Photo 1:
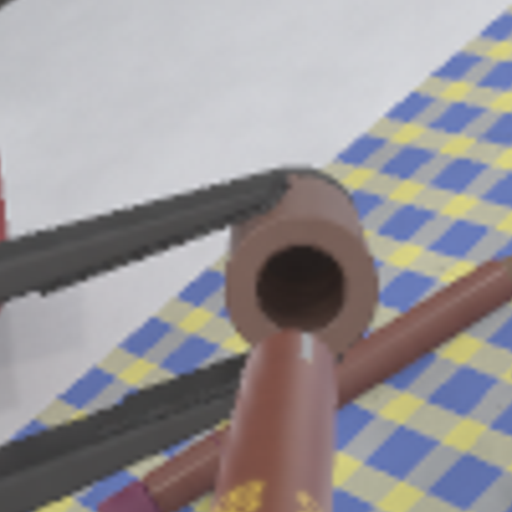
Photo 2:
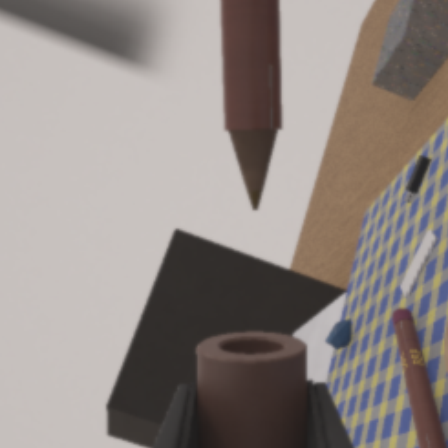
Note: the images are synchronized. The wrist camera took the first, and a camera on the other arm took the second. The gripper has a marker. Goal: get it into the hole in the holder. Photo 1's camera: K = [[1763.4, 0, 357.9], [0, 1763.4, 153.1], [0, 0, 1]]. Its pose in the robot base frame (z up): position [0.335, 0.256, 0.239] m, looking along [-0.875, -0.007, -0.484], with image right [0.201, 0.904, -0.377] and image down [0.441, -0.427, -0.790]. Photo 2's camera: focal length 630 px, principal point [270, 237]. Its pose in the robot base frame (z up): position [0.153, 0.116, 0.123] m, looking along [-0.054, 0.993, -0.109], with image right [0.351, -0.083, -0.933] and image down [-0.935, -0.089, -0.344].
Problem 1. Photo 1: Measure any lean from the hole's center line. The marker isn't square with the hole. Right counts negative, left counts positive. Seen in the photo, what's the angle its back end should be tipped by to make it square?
-3°
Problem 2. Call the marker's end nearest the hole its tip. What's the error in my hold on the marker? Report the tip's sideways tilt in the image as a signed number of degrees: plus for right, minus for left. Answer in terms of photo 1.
3°
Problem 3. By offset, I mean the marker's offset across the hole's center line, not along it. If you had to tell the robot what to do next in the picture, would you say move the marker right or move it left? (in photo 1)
I'd say move it right.
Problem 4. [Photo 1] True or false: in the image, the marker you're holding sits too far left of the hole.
True
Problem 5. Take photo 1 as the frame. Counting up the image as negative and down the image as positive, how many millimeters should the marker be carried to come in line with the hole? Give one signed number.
-1.4 mm
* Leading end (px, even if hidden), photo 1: [295, 346]
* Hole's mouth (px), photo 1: [301, 290]
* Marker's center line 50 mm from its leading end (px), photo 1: [277, 468]
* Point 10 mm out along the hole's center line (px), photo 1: [303, 306]
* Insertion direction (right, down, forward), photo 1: [-0.05, -0.13, 0.99]
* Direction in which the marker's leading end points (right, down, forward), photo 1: [0.00, -0.13, 0.99]
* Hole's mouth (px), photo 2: [252, 344]
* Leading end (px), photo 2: [255, 209]
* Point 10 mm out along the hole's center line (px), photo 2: [252, 295]
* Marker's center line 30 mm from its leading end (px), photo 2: [251, 48]
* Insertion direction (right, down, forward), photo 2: [0.00, 1.00, 0.09]
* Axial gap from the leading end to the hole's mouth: 26.9 mm
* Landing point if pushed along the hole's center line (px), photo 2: [256, 347]
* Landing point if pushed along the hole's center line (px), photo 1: [291, 300]
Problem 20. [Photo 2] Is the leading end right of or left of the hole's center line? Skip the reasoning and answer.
Right
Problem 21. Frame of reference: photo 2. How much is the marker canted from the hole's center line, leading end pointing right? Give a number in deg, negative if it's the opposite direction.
1
